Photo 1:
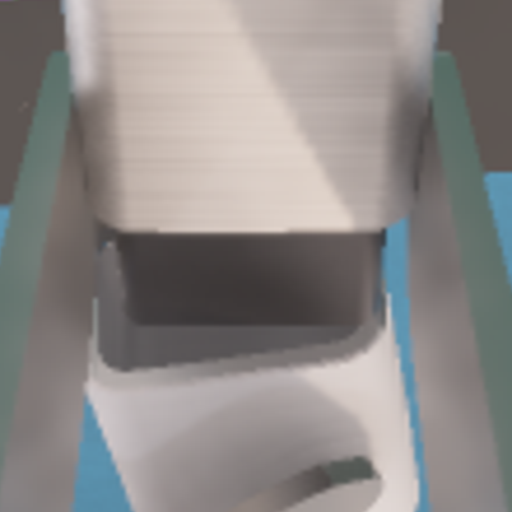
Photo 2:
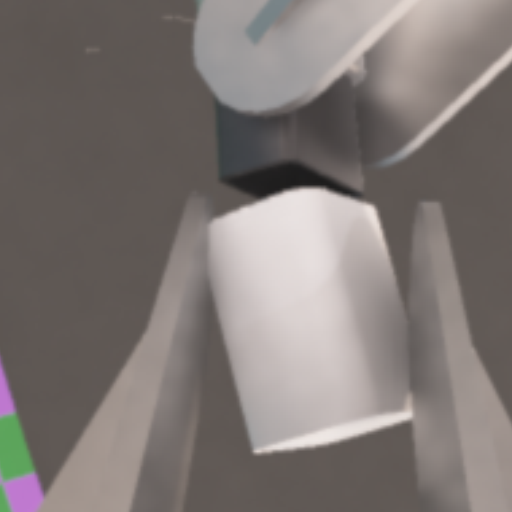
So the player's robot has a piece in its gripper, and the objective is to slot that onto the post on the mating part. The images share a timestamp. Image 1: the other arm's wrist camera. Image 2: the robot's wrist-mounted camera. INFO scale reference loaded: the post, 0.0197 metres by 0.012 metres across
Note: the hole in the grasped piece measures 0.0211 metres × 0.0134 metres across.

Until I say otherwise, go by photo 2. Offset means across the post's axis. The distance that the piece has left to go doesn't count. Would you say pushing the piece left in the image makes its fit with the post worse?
Yes
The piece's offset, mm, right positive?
-0.9 mm
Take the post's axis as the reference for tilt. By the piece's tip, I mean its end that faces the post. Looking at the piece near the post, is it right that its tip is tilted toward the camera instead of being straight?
Yes
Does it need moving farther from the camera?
Yes.
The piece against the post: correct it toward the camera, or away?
away
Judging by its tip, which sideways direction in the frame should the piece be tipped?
Right
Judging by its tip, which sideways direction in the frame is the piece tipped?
Left
